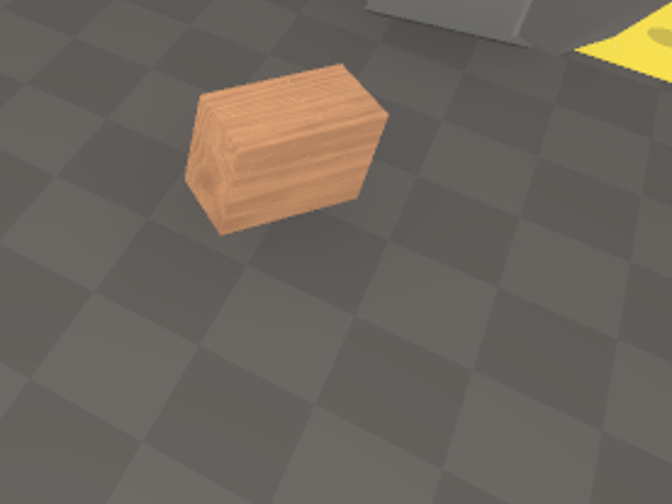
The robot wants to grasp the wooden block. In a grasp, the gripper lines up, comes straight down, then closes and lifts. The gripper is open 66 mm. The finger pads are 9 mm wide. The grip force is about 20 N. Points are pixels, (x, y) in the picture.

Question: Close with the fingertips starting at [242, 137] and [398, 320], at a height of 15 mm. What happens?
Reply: A finger hits the wooden block on the way in.
